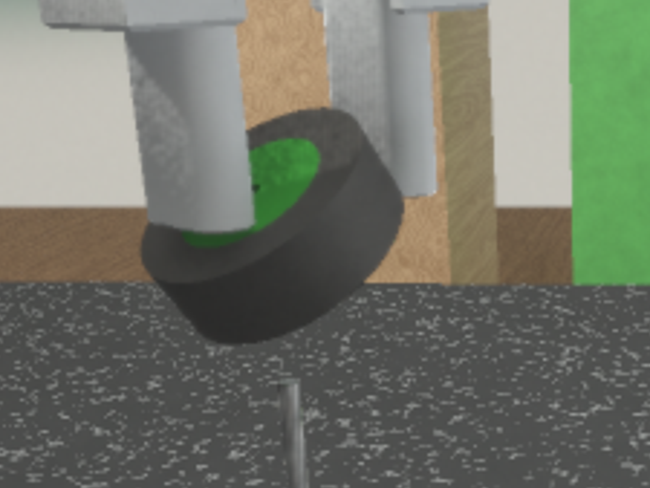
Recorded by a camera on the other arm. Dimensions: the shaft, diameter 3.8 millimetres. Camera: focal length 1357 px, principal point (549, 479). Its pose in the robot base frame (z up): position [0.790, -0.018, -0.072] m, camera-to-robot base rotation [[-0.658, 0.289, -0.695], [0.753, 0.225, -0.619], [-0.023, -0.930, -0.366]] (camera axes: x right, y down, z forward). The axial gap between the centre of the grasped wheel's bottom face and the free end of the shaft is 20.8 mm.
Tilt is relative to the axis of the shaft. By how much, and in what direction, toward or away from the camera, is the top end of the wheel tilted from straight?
20.6° toward the camera
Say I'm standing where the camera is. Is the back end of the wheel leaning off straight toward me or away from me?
Toward
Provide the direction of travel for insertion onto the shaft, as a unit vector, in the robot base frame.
[0.00, 0.00, -1.00]
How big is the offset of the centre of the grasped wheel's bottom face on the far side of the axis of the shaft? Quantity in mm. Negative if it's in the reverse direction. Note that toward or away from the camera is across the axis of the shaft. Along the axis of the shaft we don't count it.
6.7
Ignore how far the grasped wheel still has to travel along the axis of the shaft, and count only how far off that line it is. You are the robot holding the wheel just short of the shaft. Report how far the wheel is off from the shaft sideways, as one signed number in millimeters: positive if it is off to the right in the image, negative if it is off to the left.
+3.7 mm
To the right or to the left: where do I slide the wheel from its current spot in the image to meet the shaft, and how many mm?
To the left, 3.7 mm
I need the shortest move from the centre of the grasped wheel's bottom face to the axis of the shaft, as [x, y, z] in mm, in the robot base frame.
[7.0, 3.0, 0.0]
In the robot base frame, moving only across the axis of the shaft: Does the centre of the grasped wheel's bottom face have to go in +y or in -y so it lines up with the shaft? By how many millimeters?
+y, 3.0 mm
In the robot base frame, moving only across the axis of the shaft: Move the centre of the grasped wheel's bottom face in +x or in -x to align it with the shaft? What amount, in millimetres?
+x, 7.0 mm
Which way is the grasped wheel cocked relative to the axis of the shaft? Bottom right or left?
right
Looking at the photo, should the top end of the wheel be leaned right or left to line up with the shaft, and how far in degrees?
Right, 27.3°
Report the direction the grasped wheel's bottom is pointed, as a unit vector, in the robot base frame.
[-0.55, 0.03, -0.83]
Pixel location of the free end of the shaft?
(287, 381)
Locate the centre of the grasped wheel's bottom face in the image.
(297, 257)
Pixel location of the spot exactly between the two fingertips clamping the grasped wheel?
(299, 205)
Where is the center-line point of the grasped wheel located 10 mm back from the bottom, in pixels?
(266, 215)
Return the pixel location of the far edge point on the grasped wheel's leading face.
(274, 204)
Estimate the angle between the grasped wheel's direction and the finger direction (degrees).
33.7 degrees
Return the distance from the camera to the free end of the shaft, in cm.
24.8 cm
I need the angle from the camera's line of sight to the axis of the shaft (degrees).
73.3 degrees
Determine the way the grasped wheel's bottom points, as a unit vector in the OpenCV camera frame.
[0.41, 0.62, 0.67]
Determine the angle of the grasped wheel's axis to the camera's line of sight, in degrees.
61.4 degrees
